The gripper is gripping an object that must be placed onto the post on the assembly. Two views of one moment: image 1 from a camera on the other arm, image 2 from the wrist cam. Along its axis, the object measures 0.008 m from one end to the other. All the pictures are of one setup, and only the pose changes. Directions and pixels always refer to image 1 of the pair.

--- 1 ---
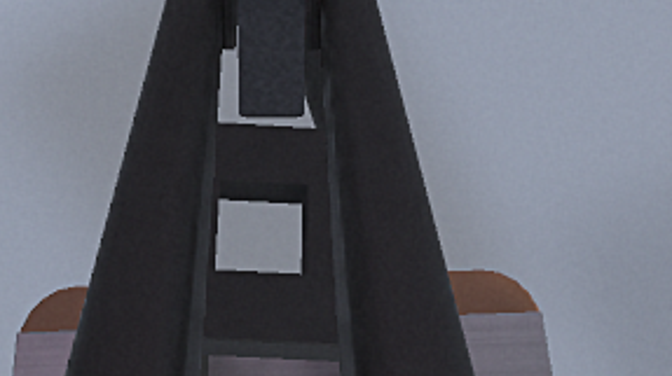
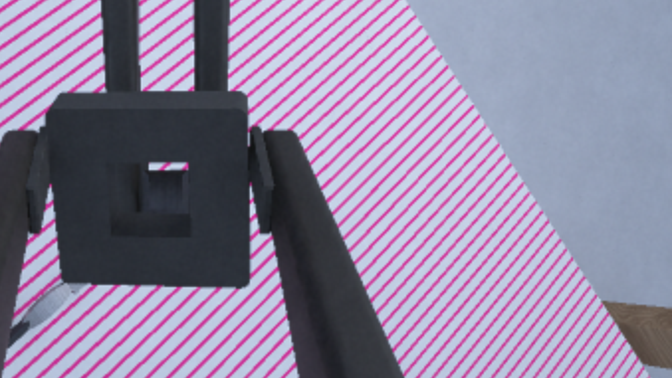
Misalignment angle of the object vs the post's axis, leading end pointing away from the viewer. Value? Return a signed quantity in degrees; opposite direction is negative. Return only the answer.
-31

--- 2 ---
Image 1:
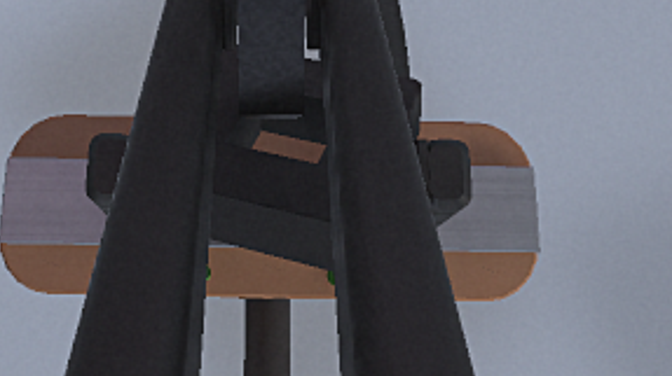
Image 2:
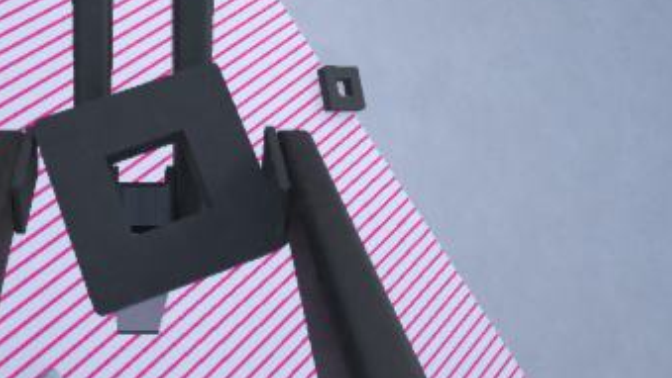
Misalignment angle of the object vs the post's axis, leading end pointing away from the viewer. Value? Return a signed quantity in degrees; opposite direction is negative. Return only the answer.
-5

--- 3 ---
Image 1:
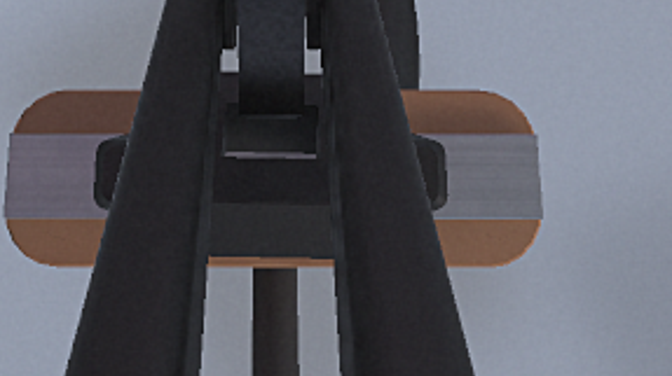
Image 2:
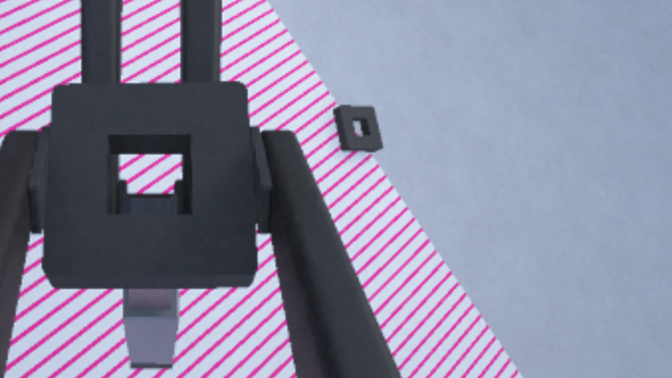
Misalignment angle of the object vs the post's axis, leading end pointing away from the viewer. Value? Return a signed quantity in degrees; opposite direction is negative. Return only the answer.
+1
